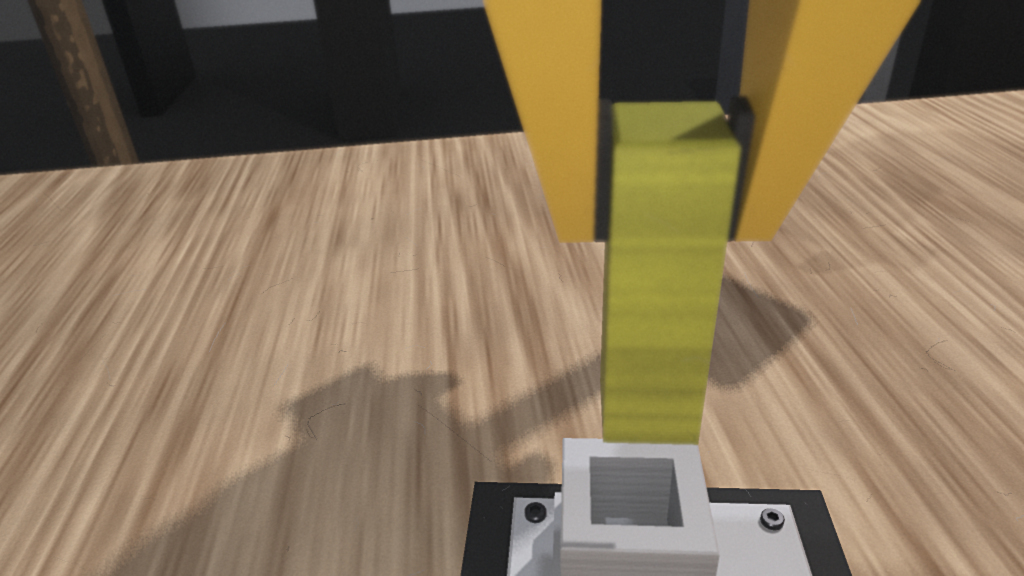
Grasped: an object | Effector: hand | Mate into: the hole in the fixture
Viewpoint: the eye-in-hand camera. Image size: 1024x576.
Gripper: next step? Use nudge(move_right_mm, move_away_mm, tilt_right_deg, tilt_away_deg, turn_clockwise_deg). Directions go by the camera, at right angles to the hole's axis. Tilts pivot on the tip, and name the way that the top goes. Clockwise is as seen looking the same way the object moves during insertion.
nudge(-1.2, 2.7, 0, 0, 0)

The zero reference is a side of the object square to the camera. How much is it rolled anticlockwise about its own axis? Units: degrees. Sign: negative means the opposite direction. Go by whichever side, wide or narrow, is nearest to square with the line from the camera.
8

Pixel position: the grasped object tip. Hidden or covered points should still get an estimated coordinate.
(646, 414)

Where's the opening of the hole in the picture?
(634, 489)

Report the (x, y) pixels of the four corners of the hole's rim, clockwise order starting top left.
(589, 456), (673, 458), (683, 527), (590, 524)

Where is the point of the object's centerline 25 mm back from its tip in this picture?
(656, 293)

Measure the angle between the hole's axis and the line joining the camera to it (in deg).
42

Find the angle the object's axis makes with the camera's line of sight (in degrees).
47

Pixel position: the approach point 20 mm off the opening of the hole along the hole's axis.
(639, 412)

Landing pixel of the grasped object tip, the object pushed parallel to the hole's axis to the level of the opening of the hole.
(639, 501)

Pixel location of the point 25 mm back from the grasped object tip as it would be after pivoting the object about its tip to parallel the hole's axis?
(654, 293)

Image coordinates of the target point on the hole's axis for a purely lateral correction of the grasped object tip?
(639, 403)
